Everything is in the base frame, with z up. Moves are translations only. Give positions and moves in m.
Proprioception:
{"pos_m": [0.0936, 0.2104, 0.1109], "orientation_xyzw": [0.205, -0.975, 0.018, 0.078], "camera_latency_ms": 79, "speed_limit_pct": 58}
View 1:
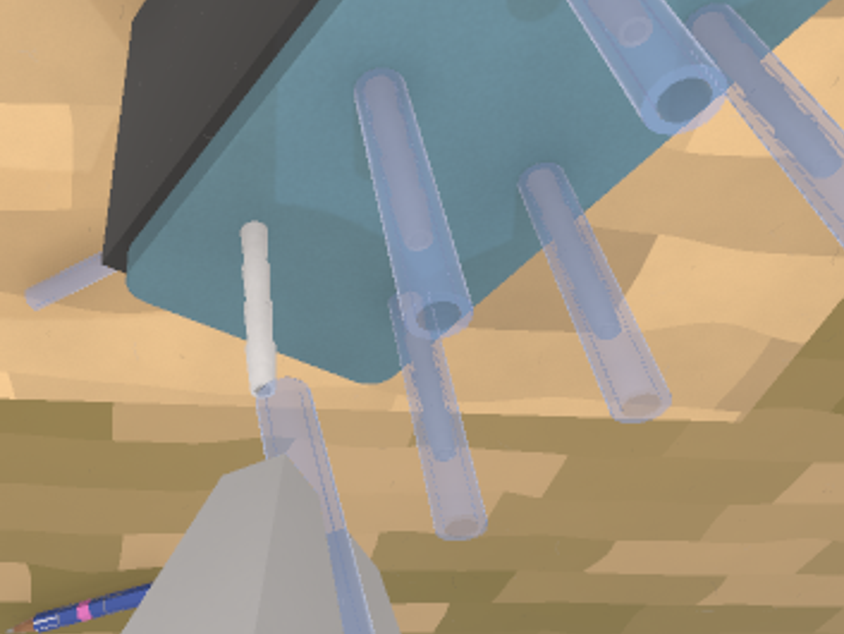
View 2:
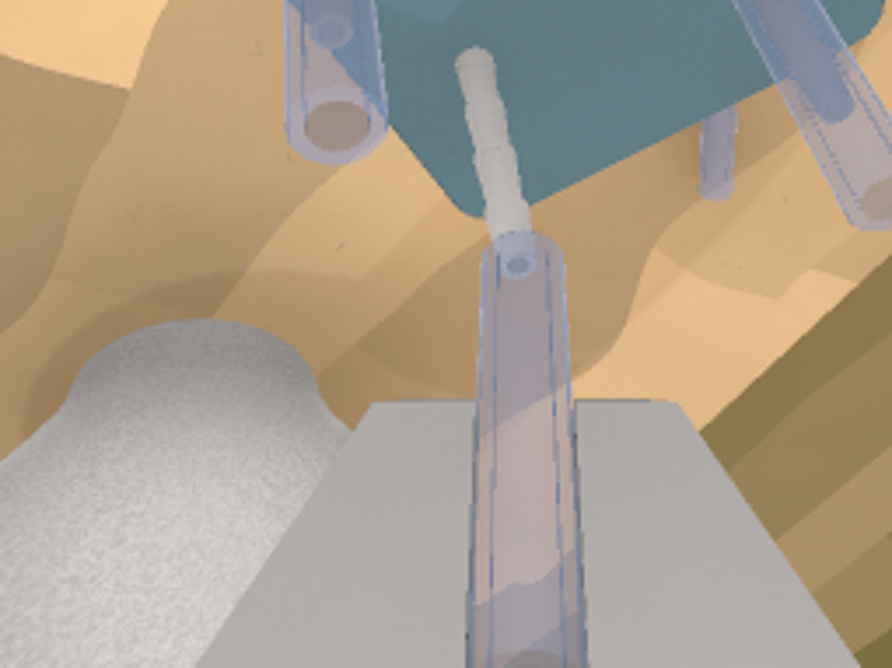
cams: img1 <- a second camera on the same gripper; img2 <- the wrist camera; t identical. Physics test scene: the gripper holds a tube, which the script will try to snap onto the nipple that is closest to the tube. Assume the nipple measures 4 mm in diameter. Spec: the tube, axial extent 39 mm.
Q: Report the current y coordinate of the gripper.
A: 0.2104
